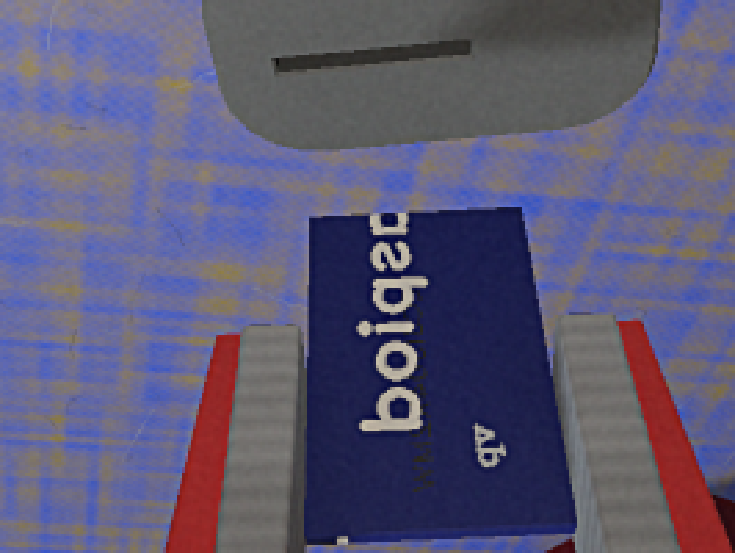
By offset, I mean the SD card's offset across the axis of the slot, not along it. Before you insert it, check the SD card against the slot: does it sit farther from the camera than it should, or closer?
Farther
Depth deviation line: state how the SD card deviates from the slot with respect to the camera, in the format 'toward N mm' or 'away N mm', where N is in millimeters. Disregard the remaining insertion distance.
away 9 mm
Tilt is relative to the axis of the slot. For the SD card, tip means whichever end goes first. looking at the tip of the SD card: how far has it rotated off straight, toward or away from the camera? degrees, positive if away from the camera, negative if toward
-5°
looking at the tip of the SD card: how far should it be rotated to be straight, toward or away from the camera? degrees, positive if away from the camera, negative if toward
+5°
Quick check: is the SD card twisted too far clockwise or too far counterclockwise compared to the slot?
clockwise
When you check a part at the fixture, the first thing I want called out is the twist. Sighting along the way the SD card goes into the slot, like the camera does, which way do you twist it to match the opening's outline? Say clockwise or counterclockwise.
counterclockwise
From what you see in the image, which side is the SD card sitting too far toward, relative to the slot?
The right
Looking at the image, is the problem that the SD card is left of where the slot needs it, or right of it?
It's right of it.
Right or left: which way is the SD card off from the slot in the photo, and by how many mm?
Right, 4 mm
